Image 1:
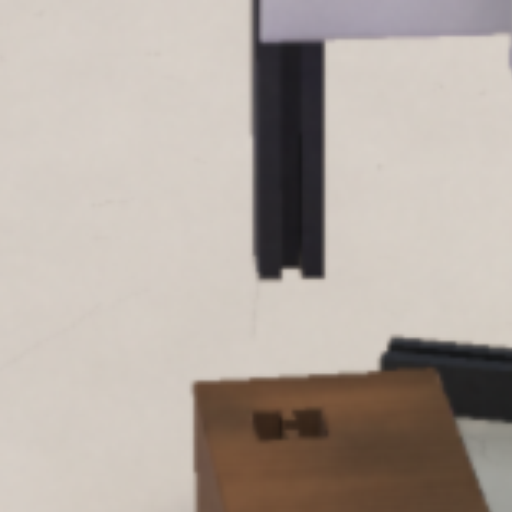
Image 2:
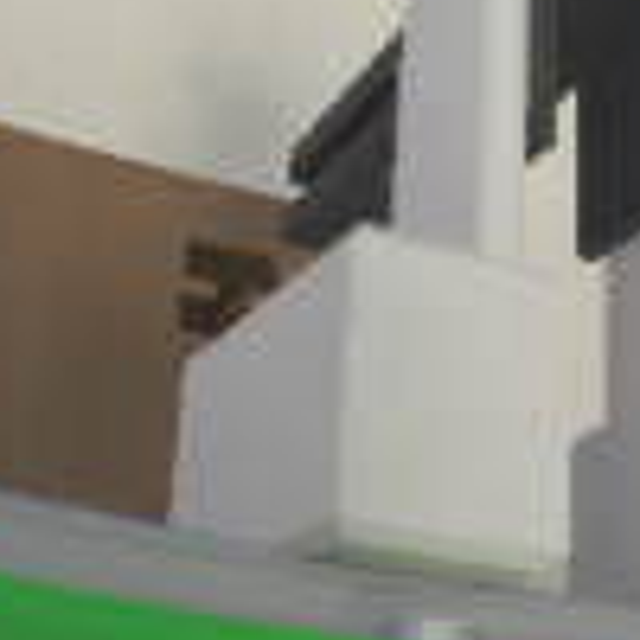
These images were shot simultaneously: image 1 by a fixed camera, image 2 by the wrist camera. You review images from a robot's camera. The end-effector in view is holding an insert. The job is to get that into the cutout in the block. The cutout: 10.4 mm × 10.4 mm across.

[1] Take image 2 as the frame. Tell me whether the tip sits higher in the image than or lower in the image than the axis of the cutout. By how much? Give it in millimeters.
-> 0.0 mm
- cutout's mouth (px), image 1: [290, 422]
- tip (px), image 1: [288, 265]
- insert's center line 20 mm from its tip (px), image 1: [288, 138]
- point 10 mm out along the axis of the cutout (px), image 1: [289, 361]
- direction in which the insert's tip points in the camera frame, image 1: [-0.03, 0.87, 0.49]
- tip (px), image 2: [333, 207]
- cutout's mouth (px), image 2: [231, 293]
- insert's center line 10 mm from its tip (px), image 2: [376, 165]
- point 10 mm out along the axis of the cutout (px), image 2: [269, 261]
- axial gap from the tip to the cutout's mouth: 25.2 mm
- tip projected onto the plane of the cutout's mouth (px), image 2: [232, 293]
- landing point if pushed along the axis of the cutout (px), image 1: [289, 422]
